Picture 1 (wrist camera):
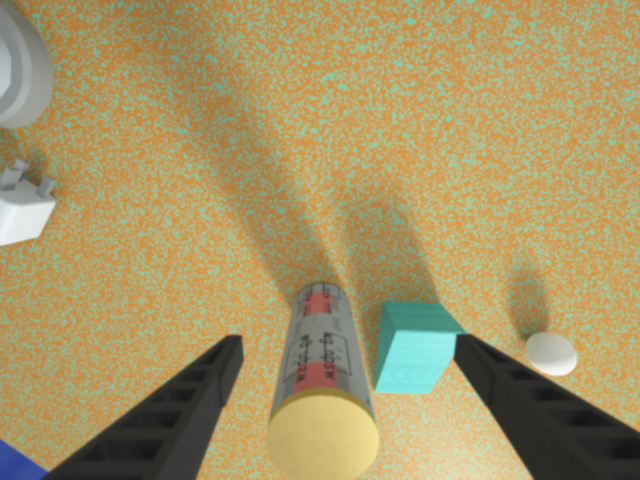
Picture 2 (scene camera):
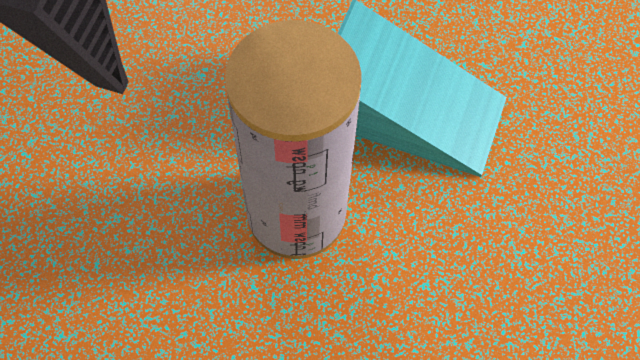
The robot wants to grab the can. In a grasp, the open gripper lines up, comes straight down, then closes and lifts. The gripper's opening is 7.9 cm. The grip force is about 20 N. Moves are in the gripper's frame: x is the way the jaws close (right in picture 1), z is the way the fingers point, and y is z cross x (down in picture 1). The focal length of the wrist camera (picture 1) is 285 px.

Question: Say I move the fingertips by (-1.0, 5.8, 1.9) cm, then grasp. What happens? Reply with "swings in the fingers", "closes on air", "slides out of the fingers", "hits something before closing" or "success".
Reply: success

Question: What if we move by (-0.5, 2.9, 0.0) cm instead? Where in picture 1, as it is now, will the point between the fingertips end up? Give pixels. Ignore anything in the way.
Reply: (336, 411)

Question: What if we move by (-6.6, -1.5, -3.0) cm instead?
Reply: (106, 367)

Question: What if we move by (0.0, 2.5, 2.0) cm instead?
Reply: (343, 369)

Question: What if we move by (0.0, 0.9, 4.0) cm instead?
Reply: (341, 316)
